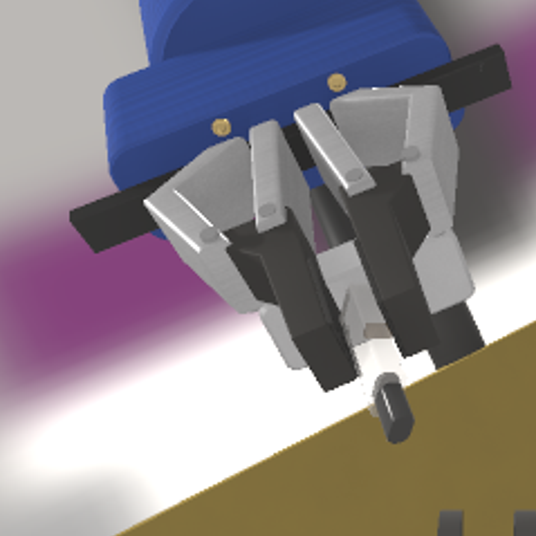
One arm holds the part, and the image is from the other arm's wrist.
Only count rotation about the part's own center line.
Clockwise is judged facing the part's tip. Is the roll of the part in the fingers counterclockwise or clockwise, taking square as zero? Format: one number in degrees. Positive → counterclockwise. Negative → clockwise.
-31
